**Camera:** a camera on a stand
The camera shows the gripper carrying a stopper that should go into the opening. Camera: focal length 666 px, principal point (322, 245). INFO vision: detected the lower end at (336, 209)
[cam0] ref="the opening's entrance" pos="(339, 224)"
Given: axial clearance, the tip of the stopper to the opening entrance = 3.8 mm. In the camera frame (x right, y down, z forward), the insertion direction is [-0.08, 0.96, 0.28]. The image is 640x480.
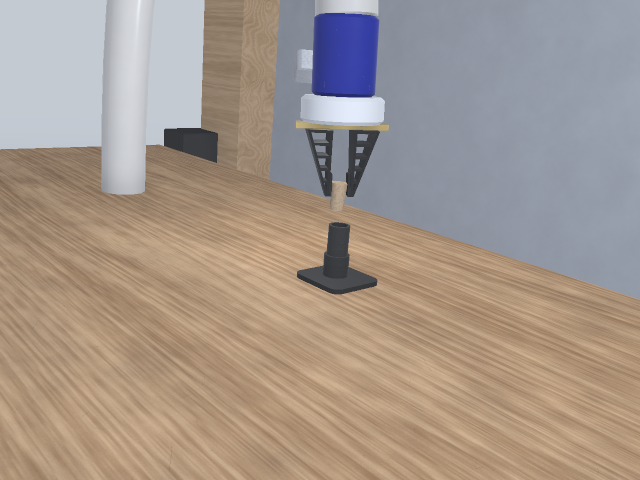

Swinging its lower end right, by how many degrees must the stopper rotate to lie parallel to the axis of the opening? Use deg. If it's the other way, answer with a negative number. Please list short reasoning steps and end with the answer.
Lower end at (336, 209)
20 mm back along its center line: (338, 189)
If it were straight, that would be at (337, 189)
The difference has a component of 0.9 px right
At about 1.04 px/mm, that's 0.9 / 1.04 = 0.9 mm
Its top leans asin(0.9 / 20) = 3° that way, so its lower end points left
Answer: 3
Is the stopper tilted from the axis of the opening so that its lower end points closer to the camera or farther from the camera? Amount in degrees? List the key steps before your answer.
If it were straight, the stopper would be seen about 77° from end-on
It's seen about 76° from end-on
Its top leans 77 - 76 = 1° closer to the camera, so its lower end points farther from the camera
Answer: 1° farther
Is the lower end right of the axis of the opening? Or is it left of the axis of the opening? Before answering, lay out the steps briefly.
Lower end at (336, 209), opening at (339, 224)
Gap along the axis ≈ 3.8 mm
Pushed straight in, it lands at (335, 213)
Its miss has a component of 5.0 px left
Scale that way ≈ 1.07 px/mm
Offset = 5.0 / 1.07 = 4.7 mm
Answer: left
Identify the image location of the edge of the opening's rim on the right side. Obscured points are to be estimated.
(347, 225)
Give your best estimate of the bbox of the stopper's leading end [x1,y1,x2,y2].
[329, 207, 342, 211]
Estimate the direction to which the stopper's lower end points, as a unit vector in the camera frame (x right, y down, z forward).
[-0.12, 0.95, 0.30]
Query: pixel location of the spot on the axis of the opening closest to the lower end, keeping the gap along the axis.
(340, 220)
